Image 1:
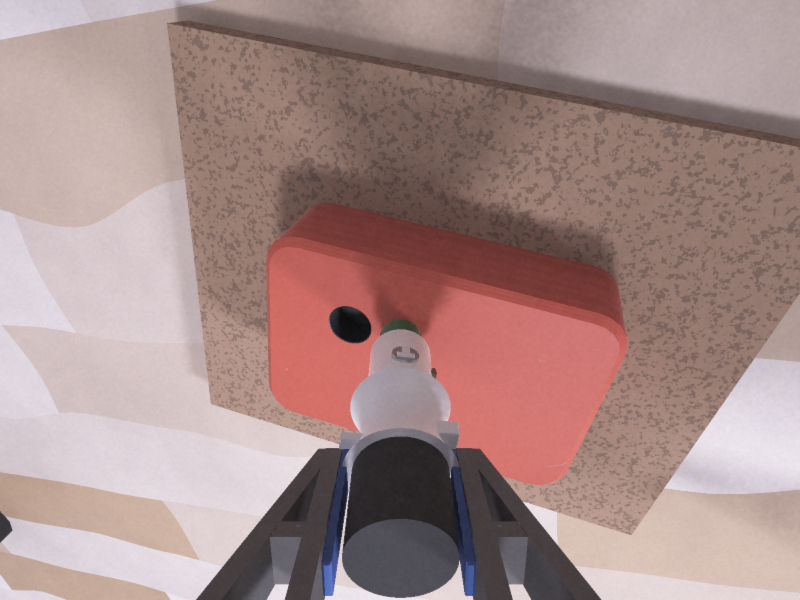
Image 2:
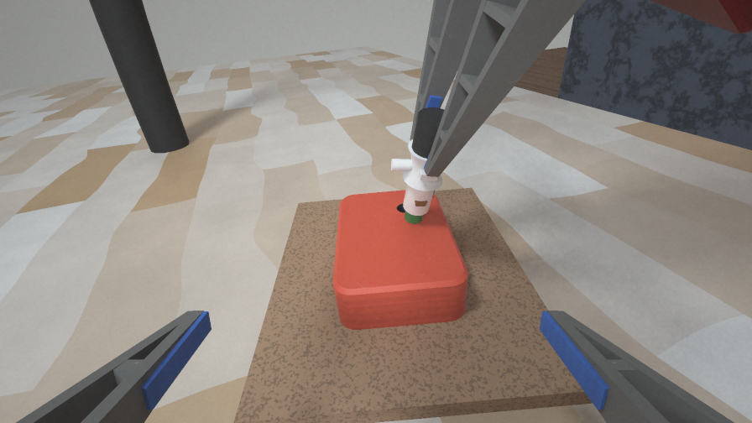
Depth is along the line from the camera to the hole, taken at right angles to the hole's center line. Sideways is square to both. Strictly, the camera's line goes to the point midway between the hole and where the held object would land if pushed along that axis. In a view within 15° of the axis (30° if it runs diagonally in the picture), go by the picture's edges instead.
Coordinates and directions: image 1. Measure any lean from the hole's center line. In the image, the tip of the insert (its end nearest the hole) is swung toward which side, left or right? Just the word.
left
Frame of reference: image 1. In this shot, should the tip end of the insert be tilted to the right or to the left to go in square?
It should be tilted to the right.
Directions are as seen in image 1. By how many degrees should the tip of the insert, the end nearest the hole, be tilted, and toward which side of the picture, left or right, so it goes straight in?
11° to the right
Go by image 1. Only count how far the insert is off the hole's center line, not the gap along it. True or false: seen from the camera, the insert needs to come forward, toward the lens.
False
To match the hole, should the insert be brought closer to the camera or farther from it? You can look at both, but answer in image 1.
Farther
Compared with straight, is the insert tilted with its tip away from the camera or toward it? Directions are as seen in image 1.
It's tilted with its tip away from the camera.
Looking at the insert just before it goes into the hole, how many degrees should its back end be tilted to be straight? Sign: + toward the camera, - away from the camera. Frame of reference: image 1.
-12°
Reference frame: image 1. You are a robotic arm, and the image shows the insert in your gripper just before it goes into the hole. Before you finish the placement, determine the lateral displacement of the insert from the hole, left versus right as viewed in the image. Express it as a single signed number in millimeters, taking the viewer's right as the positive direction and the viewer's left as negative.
+11.4 mm
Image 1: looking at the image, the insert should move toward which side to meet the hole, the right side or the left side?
the left side
